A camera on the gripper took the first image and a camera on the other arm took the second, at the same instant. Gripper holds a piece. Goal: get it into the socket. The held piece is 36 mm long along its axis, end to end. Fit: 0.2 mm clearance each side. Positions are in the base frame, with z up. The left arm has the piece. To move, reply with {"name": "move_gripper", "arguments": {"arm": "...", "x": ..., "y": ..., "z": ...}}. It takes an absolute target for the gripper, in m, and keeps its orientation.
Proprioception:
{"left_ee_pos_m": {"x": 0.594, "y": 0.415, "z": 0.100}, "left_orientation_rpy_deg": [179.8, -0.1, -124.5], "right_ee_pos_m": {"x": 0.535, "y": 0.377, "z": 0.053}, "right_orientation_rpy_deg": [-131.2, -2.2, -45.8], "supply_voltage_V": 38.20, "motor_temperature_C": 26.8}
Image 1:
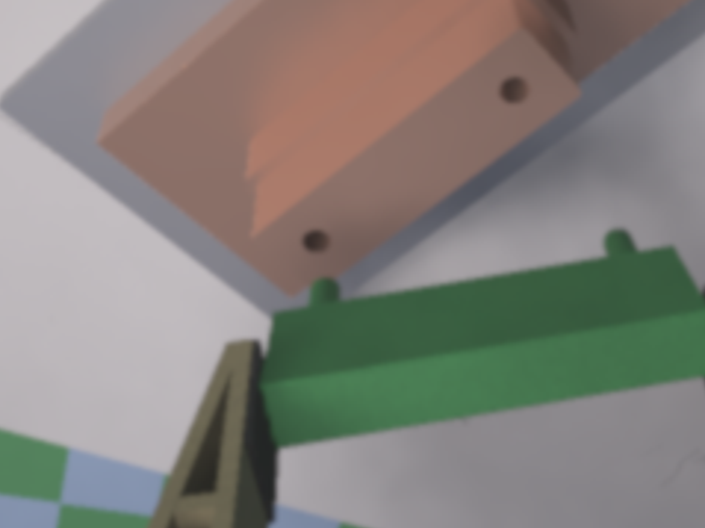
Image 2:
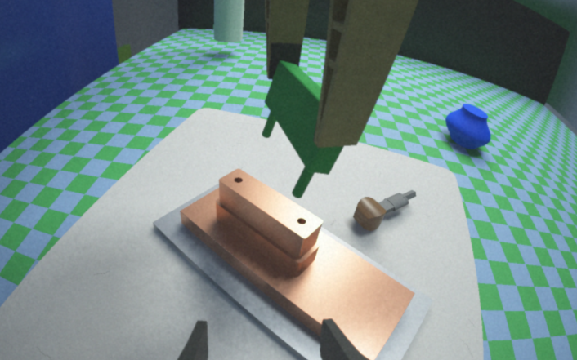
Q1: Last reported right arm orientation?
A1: [-131.2, -2.2, -45.8]
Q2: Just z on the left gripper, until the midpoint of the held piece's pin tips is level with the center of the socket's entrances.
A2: {"name": "move_gripper", "arguments": {"arm": "left", "x": 0.594, "y": 0.415, "z": 0.072}}
